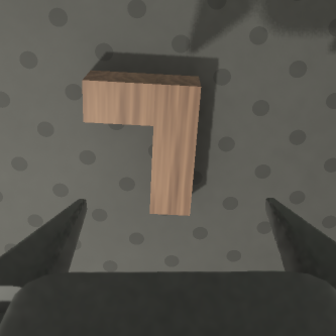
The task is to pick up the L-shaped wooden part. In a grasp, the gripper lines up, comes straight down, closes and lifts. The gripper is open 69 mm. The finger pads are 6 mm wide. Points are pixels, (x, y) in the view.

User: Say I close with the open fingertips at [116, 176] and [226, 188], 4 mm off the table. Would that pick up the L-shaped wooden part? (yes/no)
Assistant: yes
